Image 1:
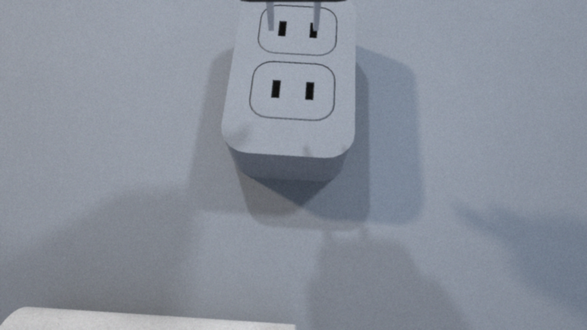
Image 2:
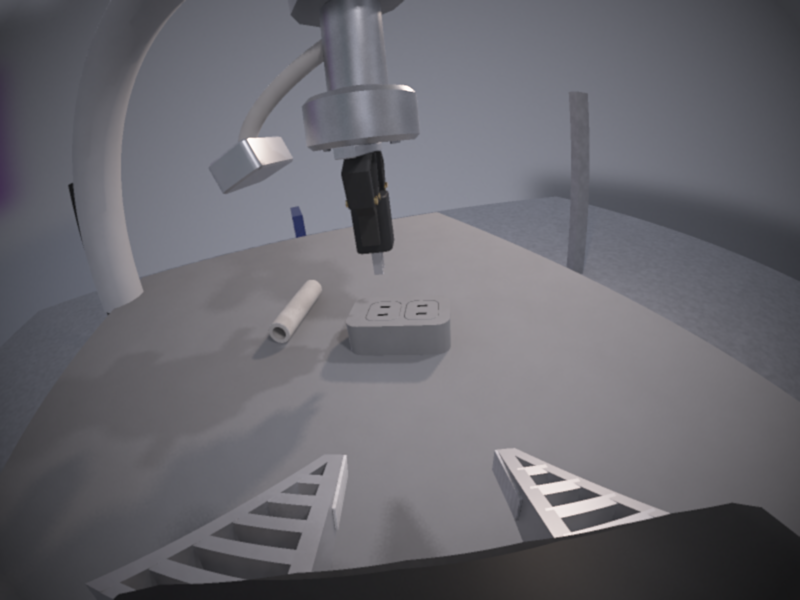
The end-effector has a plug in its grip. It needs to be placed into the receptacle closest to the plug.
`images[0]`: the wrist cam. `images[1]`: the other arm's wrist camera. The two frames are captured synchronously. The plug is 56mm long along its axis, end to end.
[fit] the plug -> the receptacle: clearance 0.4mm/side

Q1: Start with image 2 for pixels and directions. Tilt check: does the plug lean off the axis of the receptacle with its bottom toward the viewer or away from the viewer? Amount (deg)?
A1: 0°

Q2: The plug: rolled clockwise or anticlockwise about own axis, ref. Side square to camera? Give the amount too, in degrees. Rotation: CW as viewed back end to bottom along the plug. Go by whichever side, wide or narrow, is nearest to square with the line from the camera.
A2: Clockwise, 9°
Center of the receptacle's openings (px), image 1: x=292, y=89
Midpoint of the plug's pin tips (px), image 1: x=293, y=23
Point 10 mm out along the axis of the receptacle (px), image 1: x=292, y=73
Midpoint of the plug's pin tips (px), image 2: x=379, y=271
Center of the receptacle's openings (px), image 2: x=384, y=310
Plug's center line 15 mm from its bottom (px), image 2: x=377, y=251
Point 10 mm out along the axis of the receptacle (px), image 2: x=382, y=299
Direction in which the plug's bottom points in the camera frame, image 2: [0.11, 0.89, 0.43]
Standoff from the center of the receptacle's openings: 33 mm
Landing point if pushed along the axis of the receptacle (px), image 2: x=385, y=310
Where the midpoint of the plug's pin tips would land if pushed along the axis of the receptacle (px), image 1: x=293, y=88
